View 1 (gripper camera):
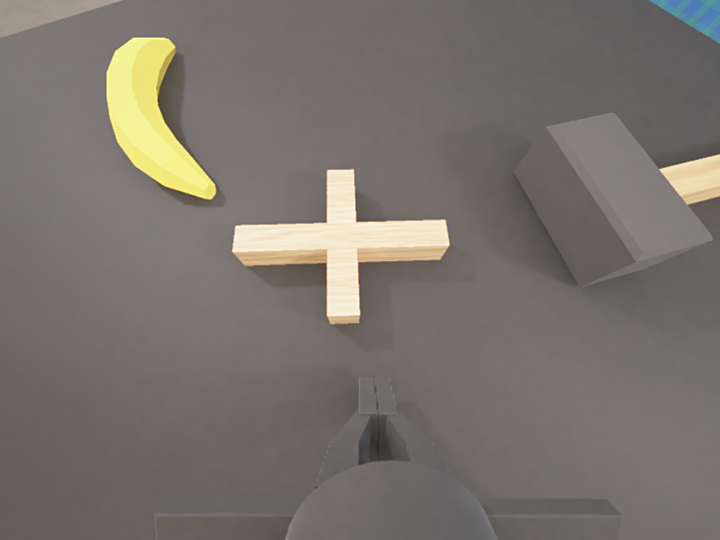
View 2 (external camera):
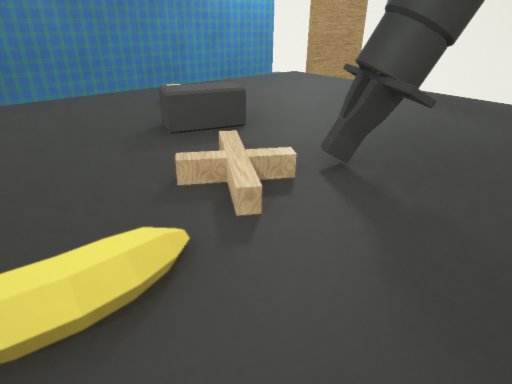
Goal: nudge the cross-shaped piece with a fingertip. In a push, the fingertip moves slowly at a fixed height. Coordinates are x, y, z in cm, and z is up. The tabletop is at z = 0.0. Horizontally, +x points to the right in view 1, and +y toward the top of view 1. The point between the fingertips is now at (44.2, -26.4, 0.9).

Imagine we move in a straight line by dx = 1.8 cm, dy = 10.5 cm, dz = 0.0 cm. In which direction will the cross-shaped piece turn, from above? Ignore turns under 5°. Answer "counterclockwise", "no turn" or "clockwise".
counterclockwise

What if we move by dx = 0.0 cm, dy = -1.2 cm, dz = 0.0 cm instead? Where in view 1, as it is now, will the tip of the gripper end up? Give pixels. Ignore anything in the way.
(374, 425)
